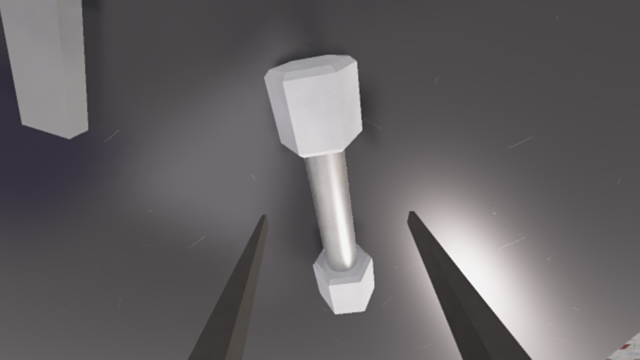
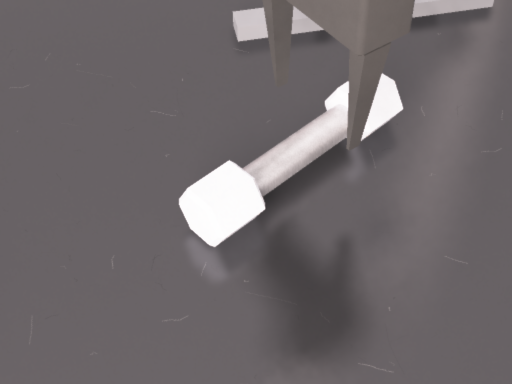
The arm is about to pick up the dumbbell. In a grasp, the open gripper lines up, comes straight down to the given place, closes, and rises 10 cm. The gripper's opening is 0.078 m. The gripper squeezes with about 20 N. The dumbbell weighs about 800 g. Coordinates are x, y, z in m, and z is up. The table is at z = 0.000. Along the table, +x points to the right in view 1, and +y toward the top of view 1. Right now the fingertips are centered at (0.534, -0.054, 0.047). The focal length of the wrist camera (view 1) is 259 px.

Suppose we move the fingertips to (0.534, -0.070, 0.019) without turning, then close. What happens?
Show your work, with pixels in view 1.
Open fingertips: (275, 209) and (390, 206)
Their height above the table: 0.019 m
Way in: clear.
The fingers overlap it by 0.013 m from their tips.
Width at the pads: 0.025 m
Once gripped, the pads press on it about 10° from head-on.
Weight: about 800 g
Center of mass: (333, 209), 0.000 m horizontally from the middle of where it's gripped
The pads can hold that.
Answer: It's held firmly, and lifts cleanly.
